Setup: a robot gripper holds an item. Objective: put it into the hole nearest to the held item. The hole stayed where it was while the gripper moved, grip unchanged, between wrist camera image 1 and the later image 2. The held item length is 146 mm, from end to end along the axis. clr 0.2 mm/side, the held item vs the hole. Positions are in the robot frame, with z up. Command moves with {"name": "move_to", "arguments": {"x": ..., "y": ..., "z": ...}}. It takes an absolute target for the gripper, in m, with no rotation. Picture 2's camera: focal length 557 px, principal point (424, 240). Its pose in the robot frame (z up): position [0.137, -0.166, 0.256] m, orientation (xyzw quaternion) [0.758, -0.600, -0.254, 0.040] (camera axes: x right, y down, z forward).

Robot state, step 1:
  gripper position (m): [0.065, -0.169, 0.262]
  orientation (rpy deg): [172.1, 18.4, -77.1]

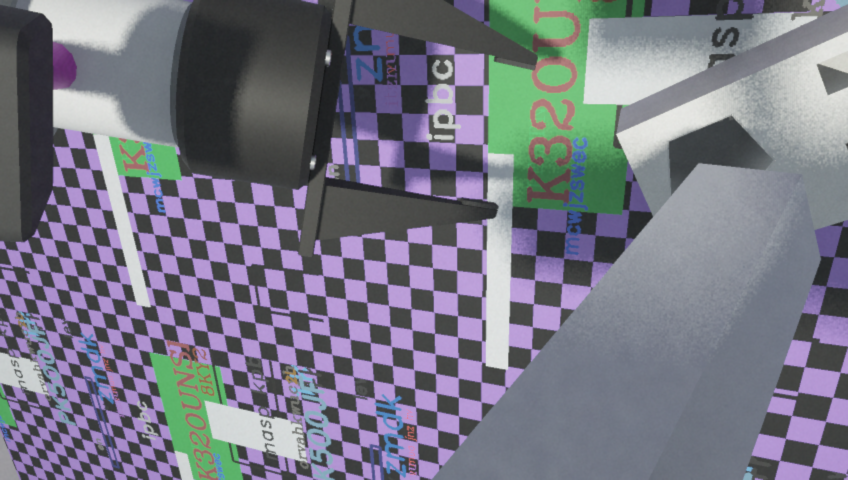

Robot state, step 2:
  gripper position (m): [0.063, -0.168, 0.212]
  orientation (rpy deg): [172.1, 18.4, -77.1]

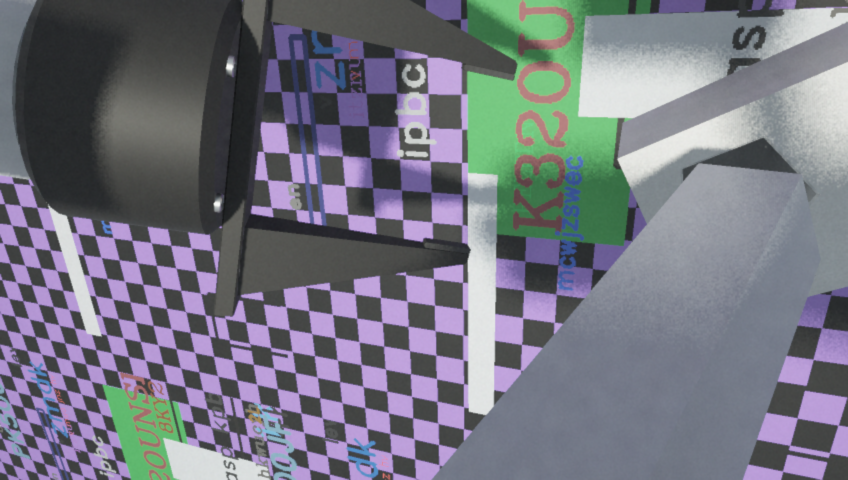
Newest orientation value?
[172.1, 18.4, -77.1]

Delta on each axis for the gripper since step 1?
[-0.002, 0.001, -0.050]

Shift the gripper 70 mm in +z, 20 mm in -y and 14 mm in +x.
{"name": "move_to", "arguments": {"x": 0.077, "y": -0.188, "z": 0.282}}
